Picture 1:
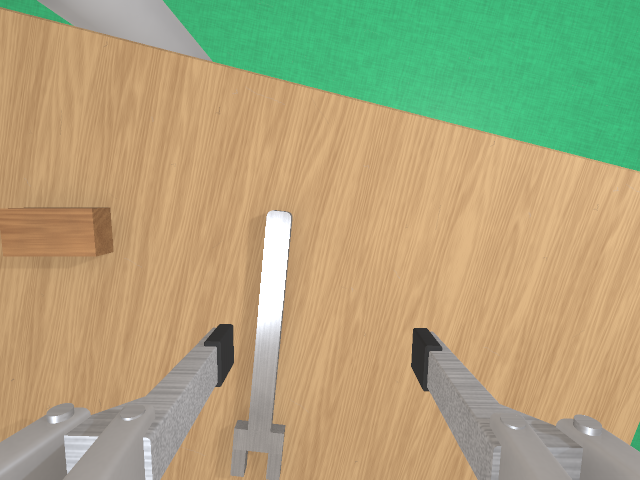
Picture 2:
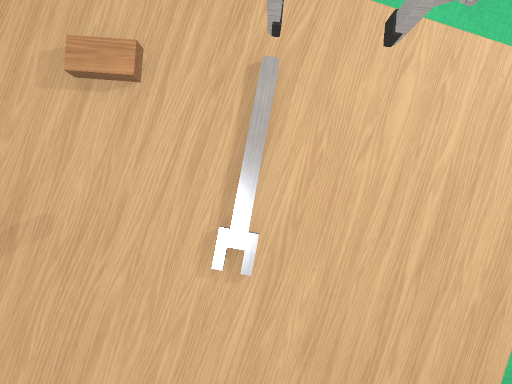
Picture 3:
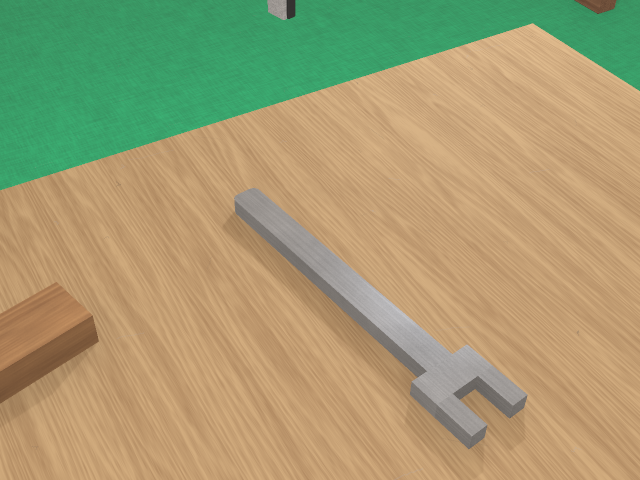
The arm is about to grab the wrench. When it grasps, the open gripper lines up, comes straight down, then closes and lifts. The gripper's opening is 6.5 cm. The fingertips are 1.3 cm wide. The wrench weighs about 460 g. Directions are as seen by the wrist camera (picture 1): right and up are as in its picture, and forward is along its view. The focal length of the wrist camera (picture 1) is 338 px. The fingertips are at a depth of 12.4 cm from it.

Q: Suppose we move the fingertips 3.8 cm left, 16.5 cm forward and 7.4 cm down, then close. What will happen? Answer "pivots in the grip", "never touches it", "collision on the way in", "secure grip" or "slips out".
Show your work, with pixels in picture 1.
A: Open fingertips: (239, 371) and (315, 373)
Their height above the table: 0.6 cm
Way in: clear.
The fingers overlap it by 0.5 cm from their tips.
Width at the pads: 1.9 cm
Once gripped, the pads press on it head-on.
Weight: about 460 g
Center of mass: (266, 360), 1.0 cm horizontally from the middle of where it's gripped
The pads can hold that.
Answer: secure grip

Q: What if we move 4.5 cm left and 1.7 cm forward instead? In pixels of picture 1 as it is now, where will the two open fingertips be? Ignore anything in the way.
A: (136, 331) and (292, 334)

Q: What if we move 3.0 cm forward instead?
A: (250, 323) and (393, 326)

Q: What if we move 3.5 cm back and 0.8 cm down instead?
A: (199, 414) and (448, 420)

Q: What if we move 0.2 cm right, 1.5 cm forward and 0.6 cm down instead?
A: (248, 346) and (406, 349)

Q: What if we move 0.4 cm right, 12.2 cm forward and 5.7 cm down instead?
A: (282, 371) and (372, 372)

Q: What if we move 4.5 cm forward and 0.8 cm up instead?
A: (256, 299) and (386, 301)

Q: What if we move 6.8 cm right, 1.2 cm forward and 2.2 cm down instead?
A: (409, 390) and (573, 393)
